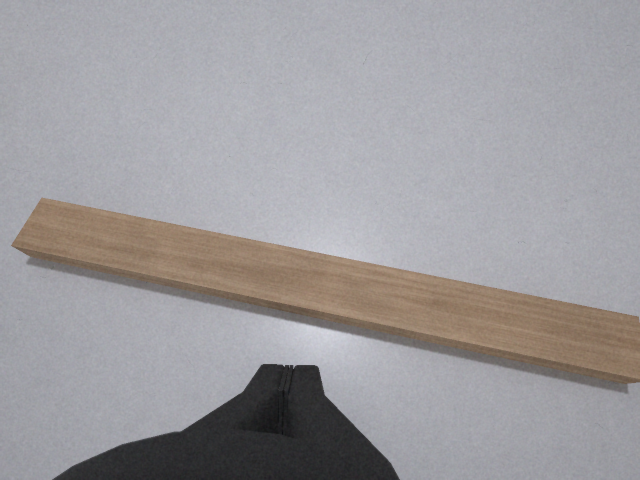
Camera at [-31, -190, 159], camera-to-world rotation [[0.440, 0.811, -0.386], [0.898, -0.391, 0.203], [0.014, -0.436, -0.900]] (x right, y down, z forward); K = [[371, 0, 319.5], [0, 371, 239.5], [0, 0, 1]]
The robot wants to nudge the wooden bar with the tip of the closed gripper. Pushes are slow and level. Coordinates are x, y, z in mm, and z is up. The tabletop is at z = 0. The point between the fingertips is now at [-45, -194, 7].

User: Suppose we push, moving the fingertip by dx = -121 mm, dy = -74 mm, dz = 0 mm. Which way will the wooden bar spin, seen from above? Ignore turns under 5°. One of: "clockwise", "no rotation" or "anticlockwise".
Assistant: clockwise

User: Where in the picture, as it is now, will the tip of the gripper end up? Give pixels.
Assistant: [36, 212]

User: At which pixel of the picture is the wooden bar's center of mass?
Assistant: [314, 284]
